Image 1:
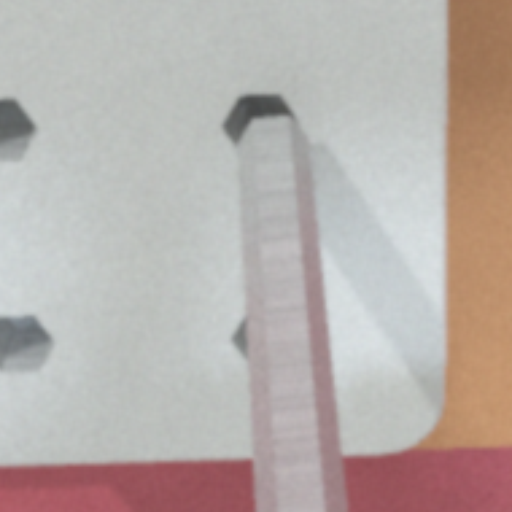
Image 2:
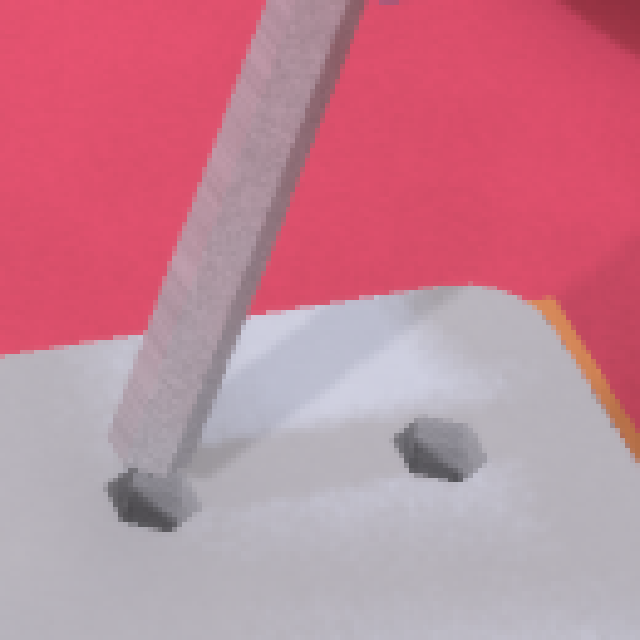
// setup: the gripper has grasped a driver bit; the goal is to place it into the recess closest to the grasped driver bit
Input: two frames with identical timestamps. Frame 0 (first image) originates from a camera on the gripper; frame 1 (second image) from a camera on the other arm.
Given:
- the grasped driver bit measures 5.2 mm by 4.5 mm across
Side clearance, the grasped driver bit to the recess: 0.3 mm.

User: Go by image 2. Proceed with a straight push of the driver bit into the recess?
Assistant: No. Tilt the driver bit's back end 8.0 deg to the left and 10.6 deg toward the viewer, pivoting on its tip. Twist it 2.3 deg clockwise, as seen from its back end. Move the driver bit 0.8 mm to the right and 0.7 mm toward the viewer. Then guide it straight in.
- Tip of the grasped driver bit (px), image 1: (272, 138)
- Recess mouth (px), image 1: (261, 125)
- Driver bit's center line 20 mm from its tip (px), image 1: (288, 341)
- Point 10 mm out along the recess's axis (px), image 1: (252, 192)
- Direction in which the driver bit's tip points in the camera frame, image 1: [-0.15, -0.52, 0.84]
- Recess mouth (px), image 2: (153, 497)
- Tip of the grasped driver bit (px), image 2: (147, 454)
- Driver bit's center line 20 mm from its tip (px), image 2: (249, 180)
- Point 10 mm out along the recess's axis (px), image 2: (175, 379)
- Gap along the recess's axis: 2.8 mm
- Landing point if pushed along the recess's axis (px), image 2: (141, 486)
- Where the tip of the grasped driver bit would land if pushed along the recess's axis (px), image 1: (274, 120)
